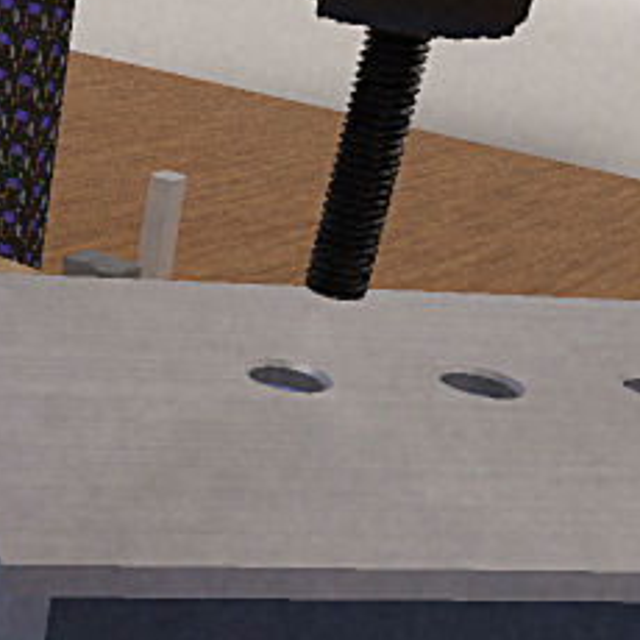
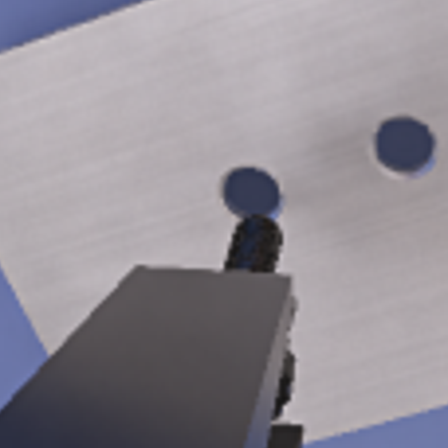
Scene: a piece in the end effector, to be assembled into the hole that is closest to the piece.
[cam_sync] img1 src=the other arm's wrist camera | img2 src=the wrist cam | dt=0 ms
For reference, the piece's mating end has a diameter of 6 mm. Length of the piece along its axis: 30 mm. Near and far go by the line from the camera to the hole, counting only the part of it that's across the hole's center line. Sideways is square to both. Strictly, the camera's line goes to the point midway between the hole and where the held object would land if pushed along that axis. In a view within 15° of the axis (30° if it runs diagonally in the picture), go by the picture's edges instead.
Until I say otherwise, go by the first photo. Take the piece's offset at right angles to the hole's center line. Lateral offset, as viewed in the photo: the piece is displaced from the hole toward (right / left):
Right
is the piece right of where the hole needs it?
yes
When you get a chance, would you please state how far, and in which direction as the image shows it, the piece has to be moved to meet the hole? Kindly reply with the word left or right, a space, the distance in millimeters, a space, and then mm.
left 2.7 mm
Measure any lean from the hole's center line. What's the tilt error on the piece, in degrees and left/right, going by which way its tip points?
2.3° left
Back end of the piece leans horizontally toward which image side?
Right
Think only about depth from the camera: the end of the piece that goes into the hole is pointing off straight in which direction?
Away from the camera
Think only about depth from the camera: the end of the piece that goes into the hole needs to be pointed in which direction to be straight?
Toward the camera
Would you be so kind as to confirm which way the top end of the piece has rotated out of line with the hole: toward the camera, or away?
Toward
